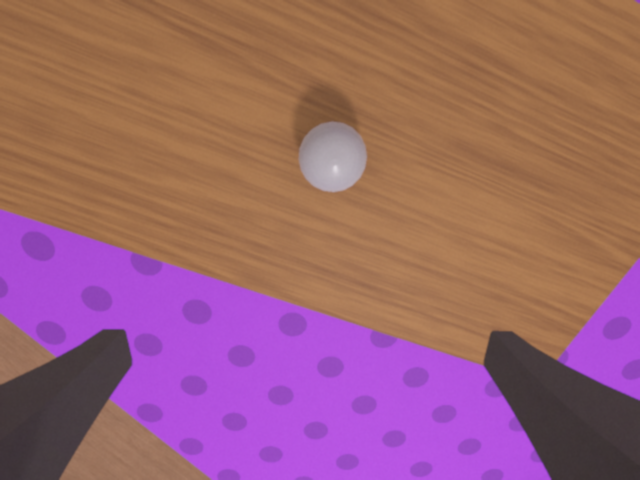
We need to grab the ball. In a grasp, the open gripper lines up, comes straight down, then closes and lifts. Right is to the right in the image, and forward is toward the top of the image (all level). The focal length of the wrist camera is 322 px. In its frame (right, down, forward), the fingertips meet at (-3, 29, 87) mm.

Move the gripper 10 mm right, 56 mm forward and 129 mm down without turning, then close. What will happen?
A finger catches its edge, and pushes it aside.
